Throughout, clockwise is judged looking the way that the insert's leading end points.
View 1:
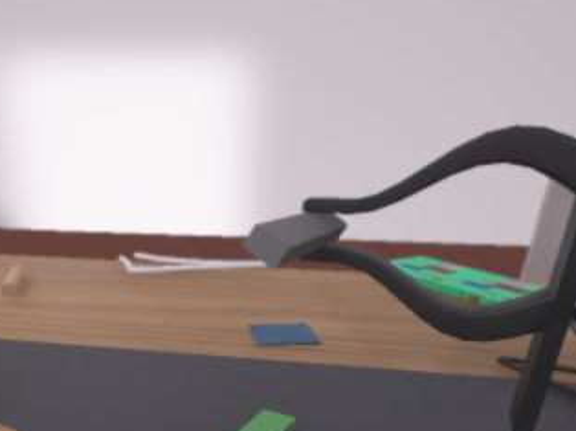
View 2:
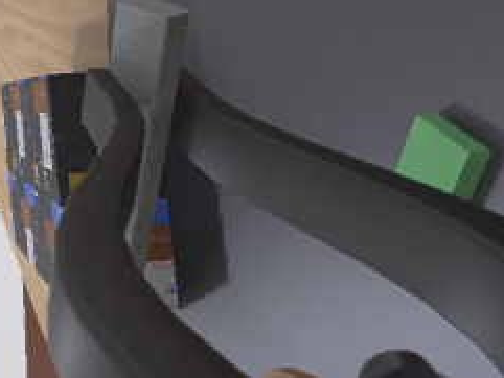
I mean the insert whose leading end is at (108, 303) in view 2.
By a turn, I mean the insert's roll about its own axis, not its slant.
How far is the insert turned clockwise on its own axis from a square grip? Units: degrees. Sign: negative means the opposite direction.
-31
